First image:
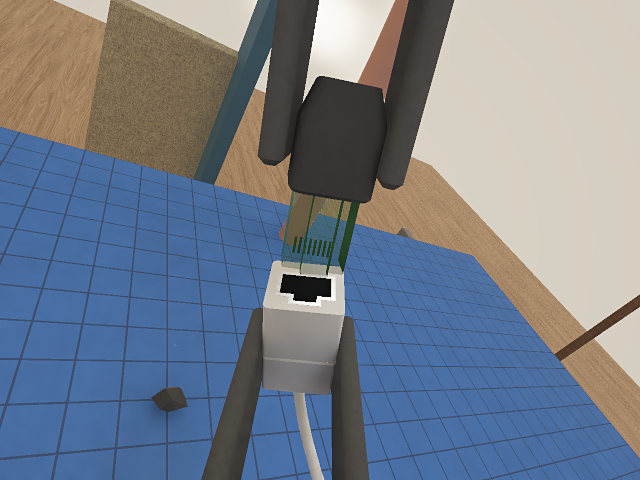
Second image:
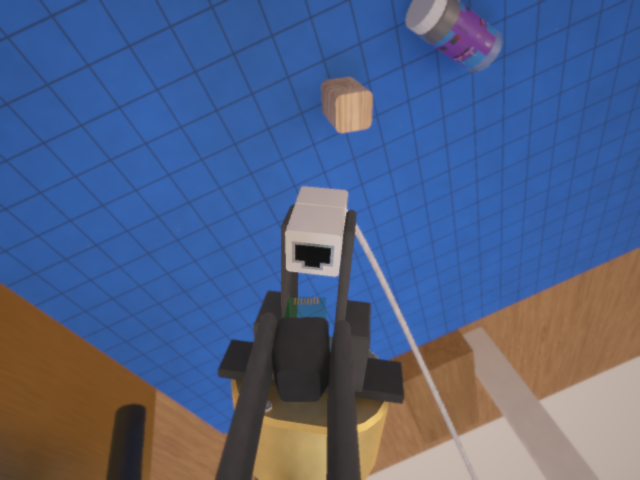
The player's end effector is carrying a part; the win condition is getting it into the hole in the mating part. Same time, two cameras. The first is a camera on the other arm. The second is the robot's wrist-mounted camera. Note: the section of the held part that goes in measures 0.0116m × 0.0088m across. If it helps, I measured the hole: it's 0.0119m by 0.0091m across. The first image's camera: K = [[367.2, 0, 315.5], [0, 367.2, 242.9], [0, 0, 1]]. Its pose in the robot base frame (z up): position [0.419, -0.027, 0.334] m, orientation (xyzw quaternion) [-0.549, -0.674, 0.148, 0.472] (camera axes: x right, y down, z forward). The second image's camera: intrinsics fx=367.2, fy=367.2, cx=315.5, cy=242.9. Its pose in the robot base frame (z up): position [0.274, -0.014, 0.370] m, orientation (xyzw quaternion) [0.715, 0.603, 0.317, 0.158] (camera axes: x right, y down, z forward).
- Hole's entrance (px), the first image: [306, 285]
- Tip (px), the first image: [311, 264]
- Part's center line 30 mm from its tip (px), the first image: [344, 100]
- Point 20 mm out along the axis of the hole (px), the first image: [313, 211]
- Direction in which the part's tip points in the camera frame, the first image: [-0.19, 0.92, 0.35]
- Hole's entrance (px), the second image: [312, 254]
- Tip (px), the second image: [307, 305]
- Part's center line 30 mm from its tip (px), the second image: [299, 377]
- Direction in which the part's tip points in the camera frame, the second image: [0.04, -0.43, 0.90]
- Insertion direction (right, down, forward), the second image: [0.14, -0.60, 0.78]
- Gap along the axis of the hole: 13.8 mm
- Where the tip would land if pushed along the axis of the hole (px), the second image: [313, 276]
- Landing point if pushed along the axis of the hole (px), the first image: [305, 315]

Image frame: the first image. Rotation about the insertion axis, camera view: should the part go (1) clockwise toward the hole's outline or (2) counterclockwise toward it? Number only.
1

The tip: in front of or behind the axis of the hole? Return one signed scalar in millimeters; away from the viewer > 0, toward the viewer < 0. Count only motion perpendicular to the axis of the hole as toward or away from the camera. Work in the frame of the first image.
-9.9

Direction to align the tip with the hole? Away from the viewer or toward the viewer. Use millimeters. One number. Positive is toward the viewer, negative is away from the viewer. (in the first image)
-9.9

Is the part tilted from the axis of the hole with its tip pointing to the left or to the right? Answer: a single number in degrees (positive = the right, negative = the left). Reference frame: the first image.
-5

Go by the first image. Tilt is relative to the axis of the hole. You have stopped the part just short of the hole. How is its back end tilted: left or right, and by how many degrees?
Right, 5°

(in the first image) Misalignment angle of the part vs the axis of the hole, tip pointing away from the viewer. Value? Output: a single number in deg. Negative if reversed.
-13

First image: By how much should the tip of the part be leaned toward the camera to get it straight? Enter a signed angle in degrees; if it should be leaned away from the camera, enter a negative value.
-13°

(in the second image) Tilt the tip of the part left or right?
Right

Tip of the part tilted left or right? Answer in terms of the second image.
Left
